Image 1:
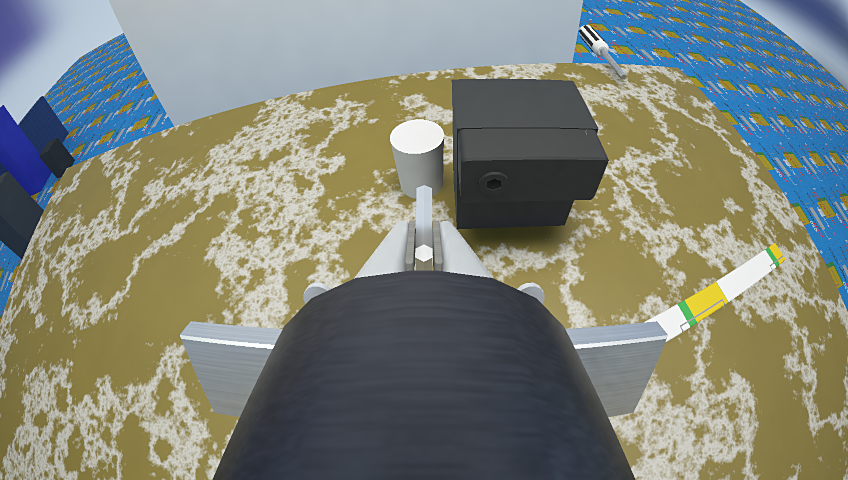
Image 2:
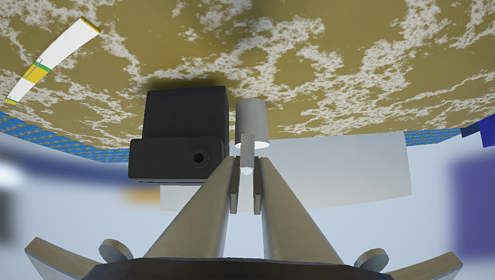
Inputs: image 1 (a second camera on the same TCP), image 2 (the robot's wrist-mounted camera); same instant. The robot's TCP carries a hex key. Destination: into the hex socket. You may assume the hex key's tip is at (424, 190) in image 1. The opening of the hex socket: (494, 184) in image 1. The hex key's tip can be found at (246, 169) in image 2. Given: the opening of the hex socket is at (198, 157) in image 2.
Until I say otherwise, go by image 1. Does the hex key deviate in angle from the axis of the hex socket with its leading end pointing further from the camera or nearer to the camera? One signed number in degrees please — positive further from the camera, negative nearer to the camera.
-1

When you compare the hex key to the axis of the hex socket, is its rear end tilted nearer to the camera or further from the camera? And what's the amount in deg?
1° further
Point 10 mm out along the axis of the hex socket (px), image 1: (496, 201)
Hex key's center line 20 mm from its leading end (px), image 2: (246, 164)
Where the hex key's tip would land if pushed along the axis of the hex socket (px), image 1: (424, 171)
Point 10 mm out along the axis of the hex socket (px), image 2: (195, 154)

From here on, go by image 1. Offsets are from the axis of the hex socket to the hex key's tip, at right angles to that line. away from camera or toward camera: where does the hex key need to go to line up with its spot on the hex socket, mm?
away from camera, 12.0 mm

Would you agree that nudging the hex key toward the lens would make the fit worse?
Yes
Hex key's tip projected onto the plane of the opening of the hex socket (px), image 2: (246, 171)
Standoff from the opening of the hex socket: 10.8 mm
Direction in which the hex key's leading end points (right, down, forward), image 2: [-0.01, 0.26, 0.97]

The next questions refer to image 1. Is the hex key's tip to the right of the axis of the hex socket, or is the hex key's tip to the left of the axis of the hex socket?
Left
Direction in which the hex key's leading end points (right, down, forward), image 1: [0.00, -0.83, 0.56]
